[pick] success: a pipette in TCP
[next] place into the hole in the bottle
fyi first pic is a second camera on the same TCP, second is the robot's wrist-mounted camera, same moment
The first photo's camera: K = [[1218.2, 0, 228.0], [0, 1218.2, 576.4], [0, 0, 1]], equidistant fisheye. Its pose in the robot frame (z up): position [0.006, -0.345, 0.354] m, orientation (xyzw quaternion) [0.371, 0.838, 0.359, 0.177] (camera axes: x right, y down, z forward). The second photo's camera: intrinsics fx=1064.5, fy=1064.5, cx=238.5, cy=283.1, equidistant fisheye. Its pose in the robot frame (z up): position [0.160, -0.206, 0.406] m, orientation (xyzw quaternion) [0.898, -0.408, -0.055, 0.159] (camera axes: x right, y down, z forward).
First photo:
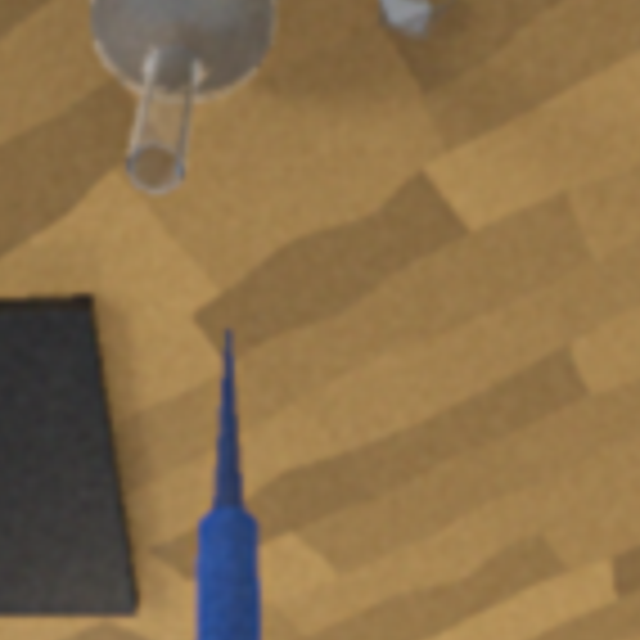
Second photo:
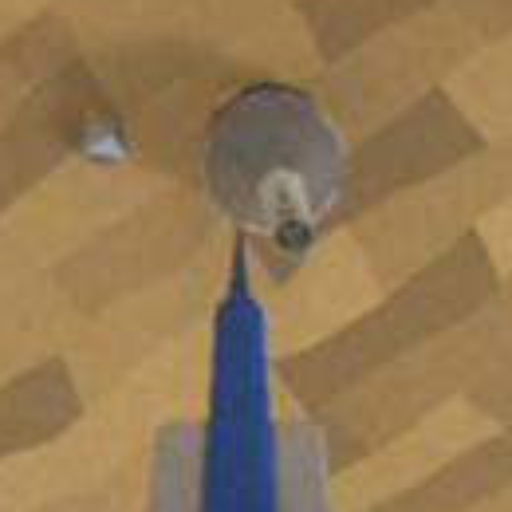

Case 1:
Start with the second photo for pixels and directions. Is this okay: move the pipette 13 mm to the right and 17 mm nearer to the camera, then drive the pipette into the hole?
No. That move goes the wrong way. Move the pipette 13 mm to the right and 17 mm further from the camera. Then slide it straight in.
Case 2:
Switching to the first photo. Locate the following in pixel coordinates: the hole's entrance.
x=156, y=168
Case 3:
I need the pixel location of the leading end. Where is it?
x=228, y=331
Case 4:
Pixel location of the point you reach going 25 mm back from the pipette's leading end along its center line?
x=228, y=411
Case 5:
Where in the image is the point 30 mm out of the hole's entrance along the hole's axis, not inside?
x=143, y=240
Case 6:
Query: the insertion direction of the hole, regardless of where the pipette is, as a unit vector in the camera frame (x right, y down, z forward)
[0.03, -0.73, 0.68]
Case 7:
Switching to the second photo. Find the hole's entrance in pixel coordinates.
x=294, y=237
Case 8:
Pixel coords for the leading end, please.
x=239, y=229
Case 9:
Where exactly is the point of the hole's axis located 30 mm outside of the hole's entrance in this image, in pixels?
x=303, y=271
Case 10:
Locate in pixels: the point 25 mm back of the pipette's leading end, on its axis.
x=239, y=264
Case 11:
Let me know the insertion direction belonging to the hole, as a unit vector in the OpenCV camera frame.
[-0.03, -0.33, 0.94]
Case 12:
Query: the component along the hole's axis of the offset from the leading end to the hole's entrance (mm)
40
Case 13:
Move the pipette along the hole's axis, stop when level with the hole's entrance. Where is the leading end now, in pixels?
x=234, y=188
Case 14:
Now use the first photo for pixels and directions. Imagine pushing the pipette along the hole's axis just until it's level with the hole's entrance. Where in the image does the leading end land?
x=234, y=225
